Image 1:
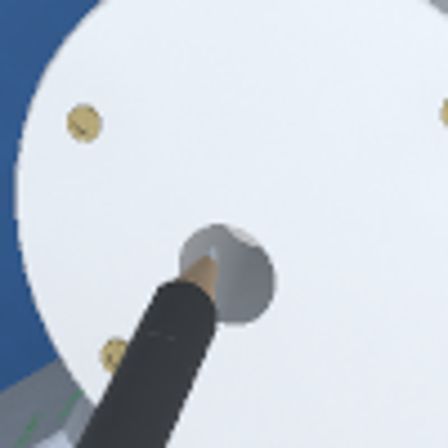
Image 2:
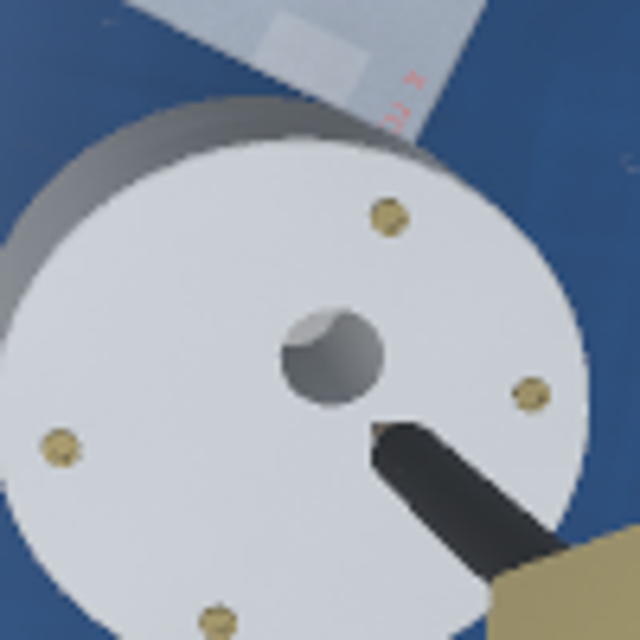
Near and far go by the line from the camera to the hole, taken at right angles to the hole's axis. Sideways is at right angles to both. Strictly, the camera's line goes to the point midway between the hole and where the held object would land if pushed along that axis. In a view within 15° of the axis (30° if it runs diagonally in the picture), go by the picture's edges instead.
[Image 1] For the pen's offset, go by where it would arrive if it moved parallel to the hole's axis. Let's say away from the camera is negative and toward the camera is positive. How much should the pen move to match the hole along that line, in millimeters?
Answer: -6.0 mm
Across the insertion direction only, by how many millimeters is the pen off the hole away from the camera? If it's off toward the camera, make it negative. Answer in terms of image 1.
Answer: -6.0 mm
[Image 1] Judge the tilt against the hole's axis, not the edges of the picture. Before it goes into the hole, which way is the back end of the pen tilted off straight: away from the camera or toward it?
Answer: The back end is tilted 6° away from the camera.
